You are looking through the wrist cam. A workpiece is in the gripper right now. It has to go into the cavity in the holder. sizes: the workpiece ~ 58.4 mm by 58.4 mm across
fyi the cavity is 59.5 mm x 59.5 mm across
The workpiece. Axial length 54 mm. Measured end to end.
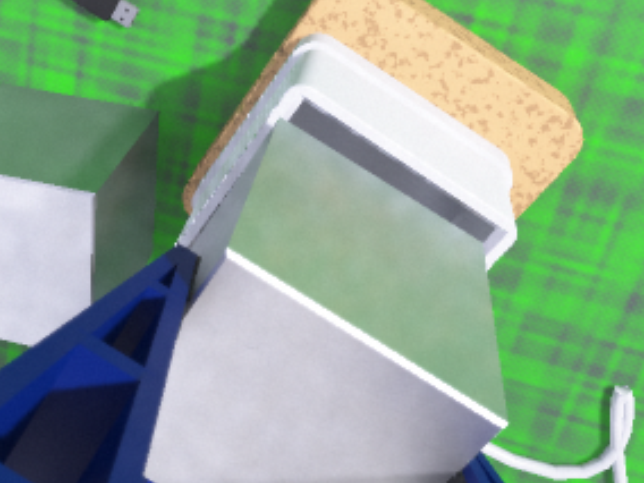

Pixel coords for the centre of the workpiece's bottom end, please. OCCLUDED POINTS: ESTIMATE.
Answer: (319, 258)
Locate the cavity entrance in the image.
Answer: (334, 246)
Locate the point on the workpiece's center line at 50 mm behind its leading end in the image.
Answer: (287, 420)
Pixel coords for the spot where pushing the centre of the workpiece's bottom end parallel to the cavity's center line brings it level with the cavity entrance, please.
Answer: (323, 242)
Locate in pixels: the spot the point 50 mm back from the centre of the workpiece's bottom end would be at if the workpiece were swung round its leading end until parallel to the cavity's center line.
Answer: (287, 420)
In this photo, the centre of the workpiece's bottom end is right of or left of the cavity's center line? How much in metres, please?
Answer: Left, 0.0032 m
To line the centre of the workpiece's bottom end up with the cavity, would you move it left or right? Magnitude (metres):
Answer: Right, 0.0032 m
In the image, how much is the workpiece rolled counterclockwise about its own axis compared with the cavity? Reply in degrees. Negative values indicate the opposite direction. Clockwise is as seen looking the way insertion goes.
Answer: 2
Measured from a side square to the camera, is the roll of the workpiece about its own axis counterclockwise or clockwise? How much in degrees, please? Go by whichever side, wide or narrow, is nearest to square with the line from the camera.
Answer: Clockwise, 22 degrees
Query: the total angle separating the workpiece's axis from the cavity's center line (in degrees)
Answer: 0 degrees
